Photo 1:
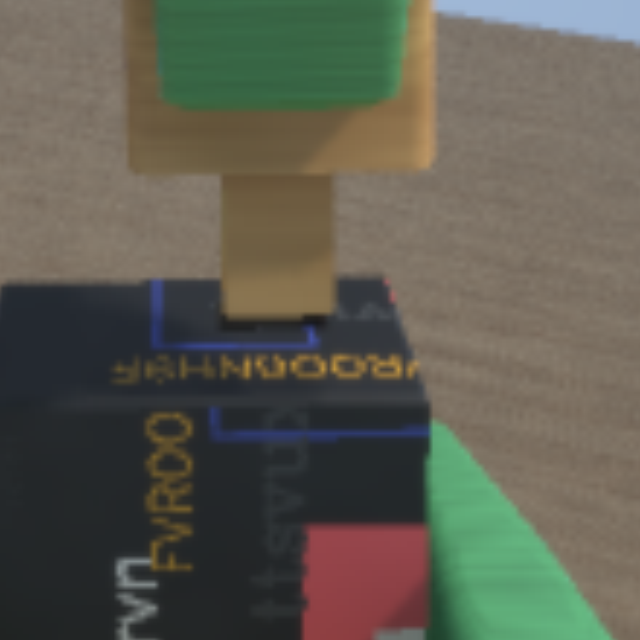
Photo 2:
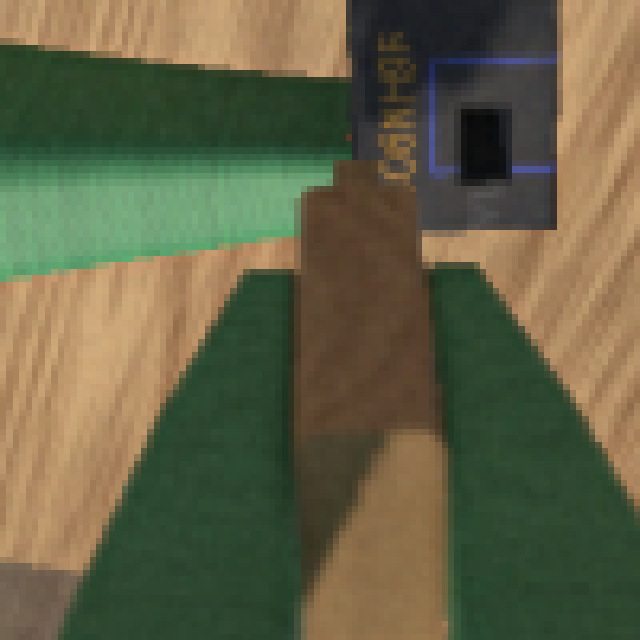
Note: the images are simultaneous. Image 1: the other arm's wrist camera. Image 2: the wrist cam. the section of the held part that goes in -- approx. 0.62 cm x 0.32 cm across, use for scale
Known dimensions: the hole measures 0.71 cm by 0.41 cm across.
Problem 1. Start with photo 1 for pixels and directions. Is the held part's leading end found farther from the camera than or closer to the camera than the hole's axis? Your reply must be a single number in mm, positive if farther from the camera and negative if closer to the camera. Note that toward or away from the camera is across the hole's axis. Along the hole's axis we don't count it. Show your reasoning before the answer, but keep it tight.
Photo 1: tip at (276, 303), hole at (270, 314)
Photo 2: tip at (356, 194), hole at (484, 145)
Let g be the gap along the axis, d the offset away from photo 1's camera, and s the offset to the right in photo 1
s ≈ 0.4 mm
In photo 1 it looks 0.6 mm out along the axis: 0.89 g + 0.46 d = 0.6
In photo 2 it looks -9.9 mm across the axis (right is positive): 0.98 d - 0.22 s = -9.9
Solving: g = 5.8 mm, d = -10.0 mm
Answer: -10.0
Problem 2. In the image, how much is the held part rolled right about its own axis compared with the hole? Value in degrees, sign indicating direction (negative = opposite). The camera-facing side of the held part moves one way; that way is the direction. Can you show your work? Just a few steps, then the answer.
Across its tip, its midline runs from (223, 304) to (329, 302)
Matched to the hole, that would run from (223, 304) to (329, 302)
So it's rolled about 0°
Answer: 0
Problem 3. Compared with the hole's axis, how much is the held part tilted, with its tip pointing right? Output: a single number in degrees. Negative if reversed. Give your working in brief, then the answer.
Tip at (276, 303)
10 mm back along its center line: (275, 140)
If it were straight, that would be at (275, 140)
The difference has a component of 0.0 px left
At about 17.69 px/mm, that's 0.0 / 17.69 = 0.0 mm
Its rear end leans asin(0.0 / 10) = 0° that way
Answer: 0
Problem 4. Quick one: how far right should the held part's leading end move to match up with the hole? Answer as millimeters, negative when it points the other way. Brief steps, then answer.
Tip at (276, 303), hole at (270, 314)
Gap along the axis ≈ 5.9 mm
Pushed straight in, it lands at (277, 396)
Its miss has a component of 5.6 px right
Scale that way ≈ 16.01 px/mm
Offset = 5.6 / 16.01 = 0.3 mm
Answer: -0.3
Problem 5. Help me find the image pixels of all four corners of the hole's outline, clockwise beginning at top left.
(216, 300), (320, 298), (327, 328), (218, 330)
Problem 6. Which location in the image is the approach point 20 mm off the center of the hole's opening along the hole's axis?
(268, 22)
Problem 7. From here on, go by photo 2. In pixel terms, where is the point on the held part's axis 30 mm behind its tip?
(372, 548)
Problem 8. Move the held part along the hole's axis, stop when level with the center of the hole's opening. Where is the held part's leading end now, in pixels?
(354, 144)
